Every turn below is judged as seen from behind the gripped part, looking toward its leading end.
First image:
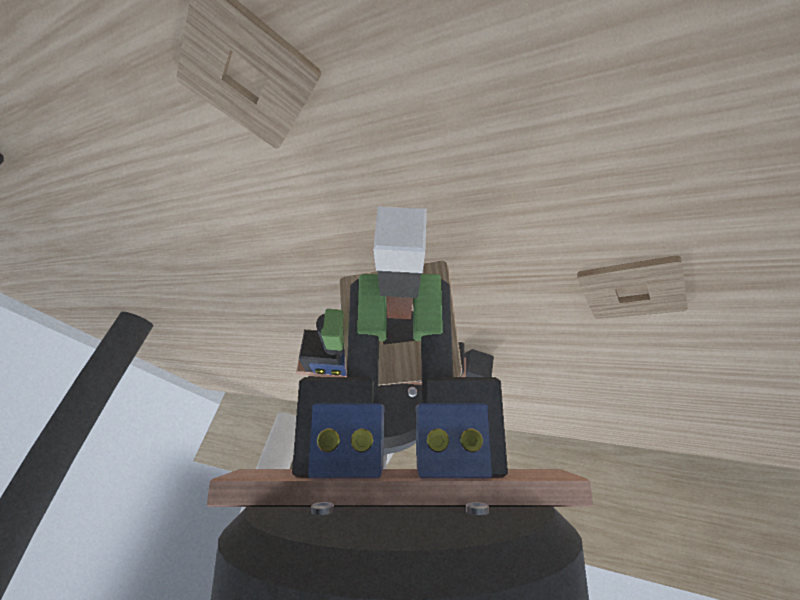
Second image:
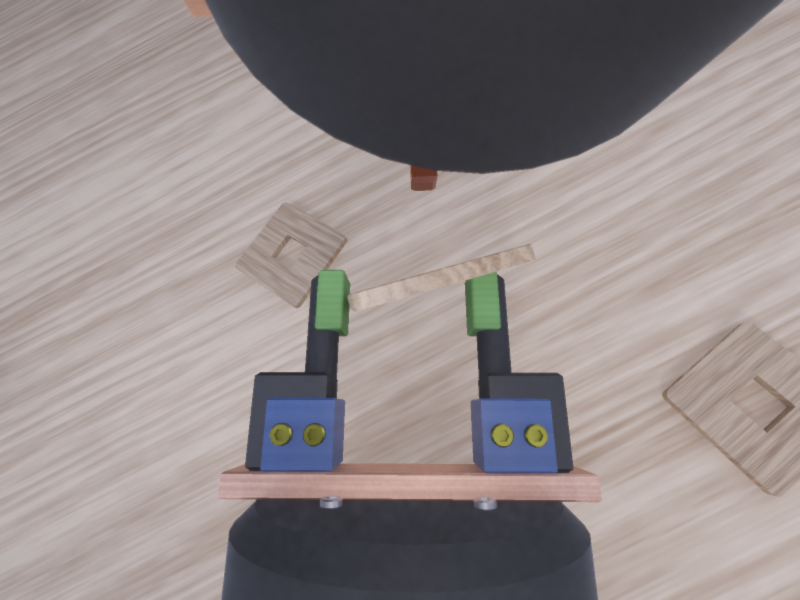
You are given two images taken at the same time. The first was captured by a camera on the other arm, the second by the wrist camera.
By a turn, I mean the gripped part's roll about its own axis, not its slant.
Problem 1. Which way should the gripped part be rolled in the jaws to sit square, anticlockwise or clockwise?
Anticlockwise
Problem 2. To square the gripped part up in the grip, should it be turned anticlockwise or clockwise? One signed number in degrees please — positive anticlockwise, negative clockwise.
11
